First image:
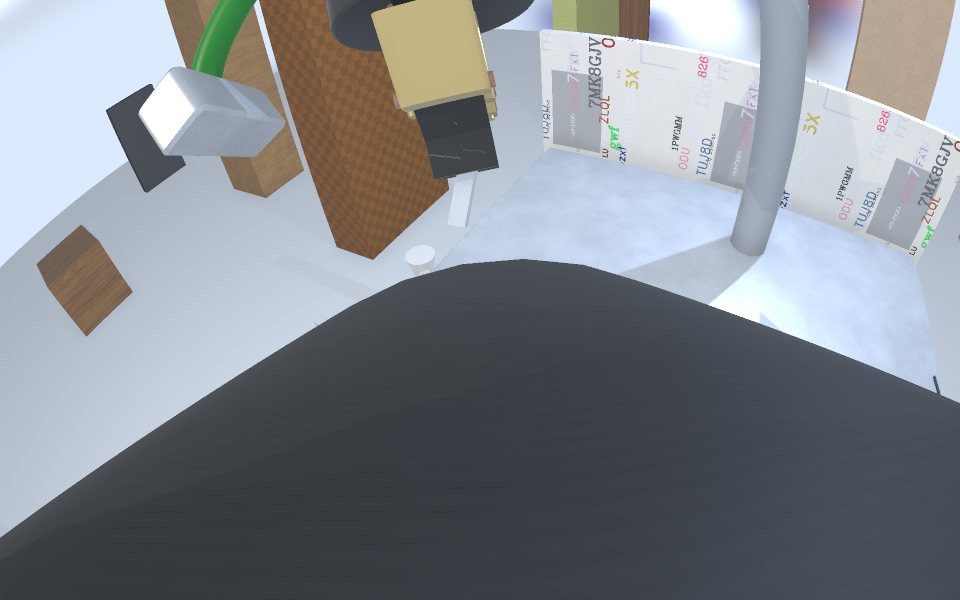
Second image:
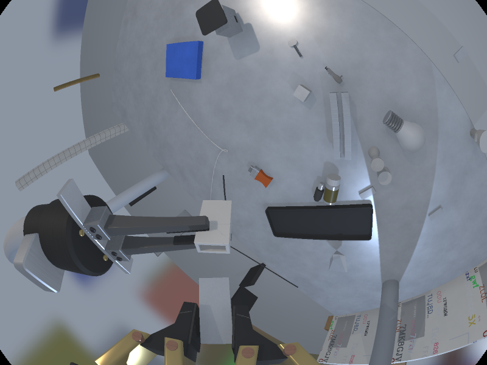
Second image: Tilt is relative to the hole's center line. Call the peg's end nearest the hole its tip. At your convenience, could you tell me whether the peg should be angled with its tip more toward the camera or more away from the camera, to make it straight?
Away
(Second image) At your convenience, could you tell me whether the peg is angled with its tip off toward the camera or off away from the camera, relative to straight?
Toward
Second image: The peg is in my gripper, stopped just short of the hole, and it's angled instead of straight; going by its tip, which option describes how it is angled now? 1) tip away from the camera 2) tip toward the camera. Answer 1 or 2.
2
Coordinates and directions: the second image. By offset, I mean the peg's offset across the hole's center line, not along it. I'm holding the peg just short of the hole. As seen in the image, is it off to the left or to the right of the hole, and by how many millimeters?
To the right, 2.9 mm
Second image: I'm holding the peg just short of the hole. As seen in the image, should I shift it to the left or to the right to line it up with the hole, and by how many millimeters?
To the left, 2.9 mm
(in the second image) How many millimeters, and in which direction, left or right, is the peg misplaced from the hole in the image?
2.9 mm, right
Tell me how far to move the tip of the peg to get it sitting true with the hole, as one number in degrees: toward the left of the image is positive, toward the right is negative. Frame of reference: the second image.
-7°
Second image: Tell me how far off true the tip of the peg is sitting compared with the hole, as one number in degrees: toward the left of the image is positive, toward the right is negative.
7°
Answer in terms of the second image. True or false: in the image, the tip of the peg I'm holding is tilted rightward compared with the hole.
False
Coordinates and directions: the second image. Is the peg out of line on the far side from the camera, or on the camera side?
On the camera side, 12.1 mm.
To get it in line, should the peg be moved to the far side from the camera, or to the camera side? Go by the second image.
To the far side from the camera, 12.1 mm.
